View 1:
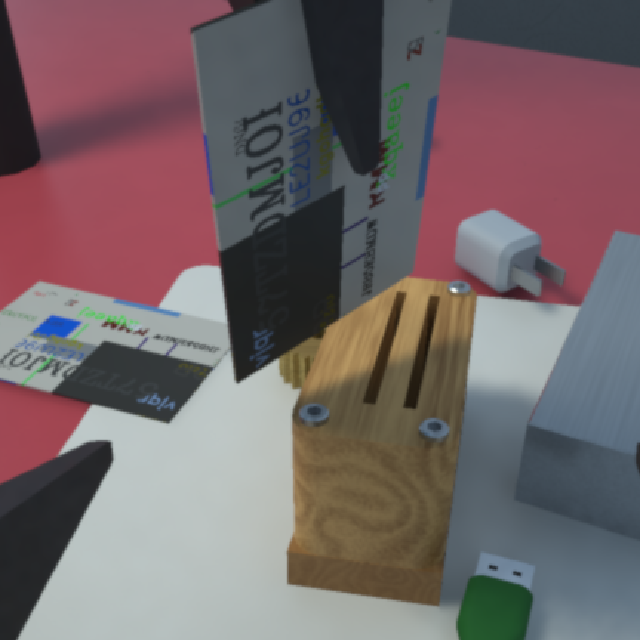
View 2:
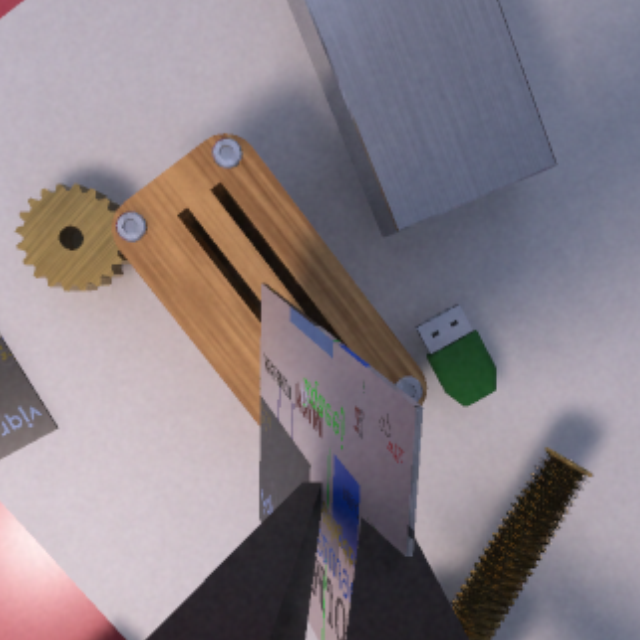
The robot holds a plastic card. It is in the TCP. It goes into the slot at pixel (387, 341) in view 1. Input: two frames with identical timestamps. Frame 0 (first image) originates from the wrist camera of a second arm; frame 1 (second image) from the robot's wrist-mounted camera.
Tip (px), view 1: [329, 324]
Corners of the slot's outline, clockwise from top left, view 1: [396, 291], [407, 292], [375, 404], [362, 402]
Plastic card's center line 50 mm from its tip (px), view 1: [333, 156]
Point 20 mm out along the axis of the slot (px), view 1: [390, 273]
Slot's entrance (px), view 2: [258, 309]
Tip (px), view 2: [261, 405]
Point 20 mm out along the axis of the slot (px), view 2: [252, 307]
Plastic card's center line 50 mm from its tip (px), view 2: [325, 497]
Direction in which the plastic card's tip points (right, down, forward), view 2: [-0.33, -0.30, 0.90]
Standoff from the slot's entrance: 13.9 mm
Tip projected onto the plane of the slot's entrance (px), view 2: [265, 400]
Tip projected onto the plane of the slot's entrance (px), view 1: [329, 373]
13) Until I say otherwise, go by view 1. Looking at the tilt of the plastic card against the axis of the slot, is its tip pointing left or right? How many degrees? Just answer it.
Left, 1 degree
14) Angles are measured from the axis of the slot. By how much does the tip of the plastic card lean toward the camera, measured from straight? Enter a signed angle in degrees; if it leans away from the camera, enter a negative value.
-20°
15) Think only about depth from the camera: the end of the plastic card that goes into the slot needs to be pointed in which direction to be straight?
Toward the camera
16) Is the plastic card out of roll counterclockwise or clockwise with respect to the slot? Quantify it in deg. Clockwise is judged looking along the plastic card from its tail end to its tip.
Clockwise, 38 degrees
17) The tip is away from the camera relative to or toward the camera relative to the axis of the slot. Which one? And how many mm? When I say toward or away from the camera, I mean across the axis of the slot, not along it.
Toward, 15.5 mm
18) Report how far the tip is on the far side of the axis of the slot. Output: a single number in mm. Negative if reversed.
-15.5
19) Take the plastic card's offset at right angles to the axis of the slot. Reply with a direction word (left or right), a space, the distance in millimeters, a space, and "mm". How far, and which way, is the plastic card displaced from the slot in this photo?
left 14.5 mm
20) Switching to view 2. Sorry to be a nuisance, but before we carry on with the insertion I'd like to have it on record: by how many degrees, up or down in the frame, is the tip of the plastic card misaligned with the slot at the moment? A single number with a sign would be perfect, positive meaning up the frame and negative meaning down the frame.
+12°
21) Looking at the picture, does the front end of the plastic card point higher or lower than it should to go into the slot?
higher
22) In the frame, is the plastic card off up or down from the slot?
down
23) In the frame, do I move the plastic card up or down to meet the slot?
up
